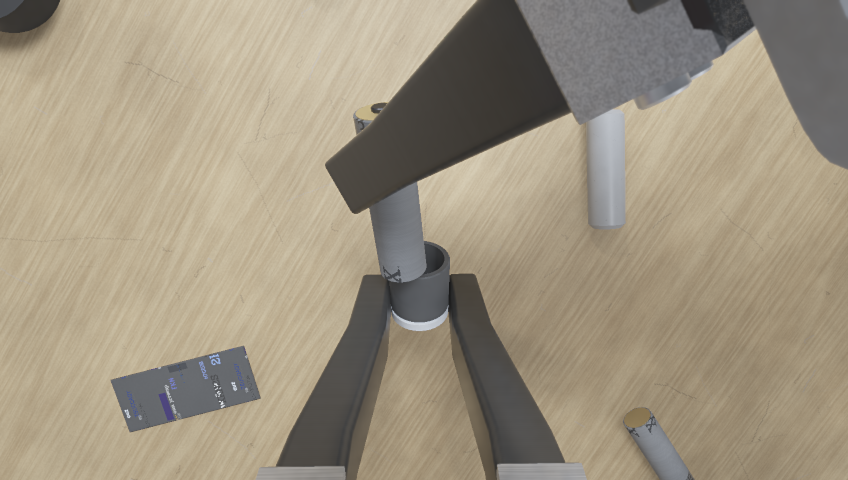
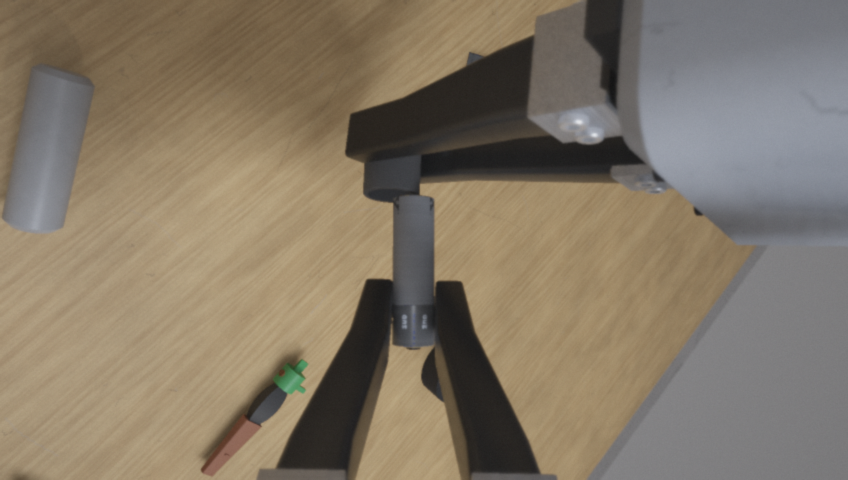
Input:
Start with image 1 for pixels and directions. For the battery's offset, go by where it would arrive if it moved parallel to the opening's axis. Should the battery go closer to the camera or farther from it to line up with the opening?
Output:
Farther
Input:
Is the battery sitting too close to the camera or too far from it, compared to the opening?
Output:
Too close
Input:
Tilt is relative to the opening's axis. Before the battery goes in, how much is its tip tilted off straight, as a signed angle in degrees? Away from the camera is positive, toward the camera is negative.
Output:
-2.6°
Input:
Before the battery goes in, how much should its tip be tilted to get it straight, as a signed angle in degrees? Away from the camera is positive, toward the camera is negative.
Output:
+2.6°
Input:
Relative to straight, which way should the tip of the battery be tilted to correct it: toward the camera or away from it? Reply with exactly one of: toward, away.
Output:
away
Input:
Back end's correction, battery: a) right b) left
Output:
a
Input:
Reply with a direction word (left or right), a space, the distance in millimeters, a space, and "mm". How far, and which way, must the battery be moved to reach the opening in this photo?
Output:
right 5 mm
